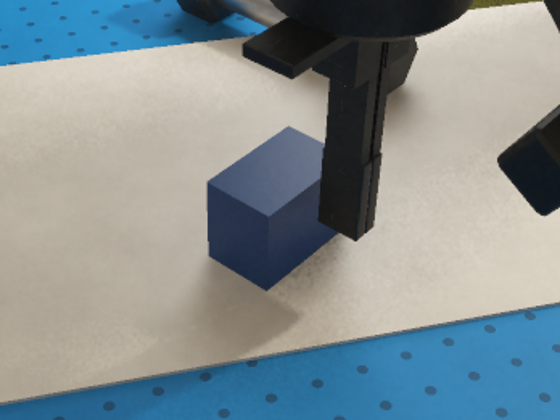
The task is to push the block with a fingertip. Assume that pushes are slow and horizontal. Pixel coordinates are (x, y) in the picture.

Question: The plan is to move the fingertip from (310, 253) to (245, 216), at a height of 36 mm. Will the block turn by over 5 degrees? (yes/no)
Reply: yes
